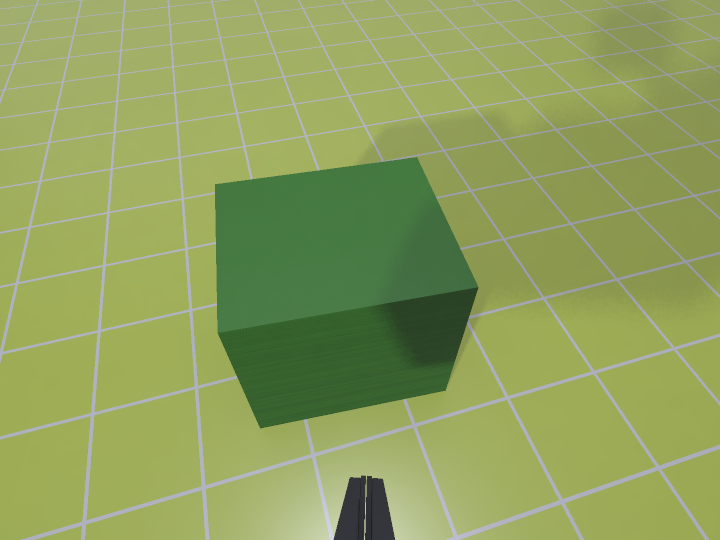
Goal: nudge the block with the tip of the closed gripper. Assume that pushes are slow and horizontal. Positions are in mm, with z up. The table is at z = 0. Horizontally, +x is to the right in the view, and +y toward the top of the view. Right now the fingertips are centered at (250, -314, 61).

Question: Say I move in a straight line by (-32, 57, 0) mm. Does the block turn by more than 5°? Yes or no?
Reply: Yes

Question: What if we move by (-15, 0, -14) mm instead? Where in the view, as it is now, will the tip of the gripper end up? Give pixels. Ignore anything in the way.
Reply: (307, 508)

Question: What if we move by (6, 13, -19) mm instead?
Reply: (387, 462)

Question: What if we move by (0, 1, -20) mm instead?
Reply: (365, 510)
